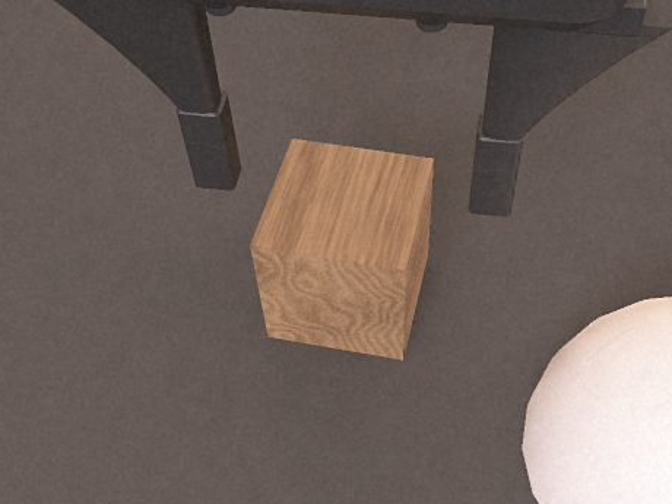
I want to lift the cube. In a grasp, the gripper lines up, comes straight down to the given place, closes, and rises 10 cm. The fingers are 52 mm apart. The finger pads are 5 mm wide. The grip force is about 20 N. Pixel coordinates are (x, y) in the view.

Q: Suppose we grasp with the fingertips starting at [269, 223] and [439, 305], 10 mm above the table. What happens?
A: It's held firmly, and lifts cleanly.
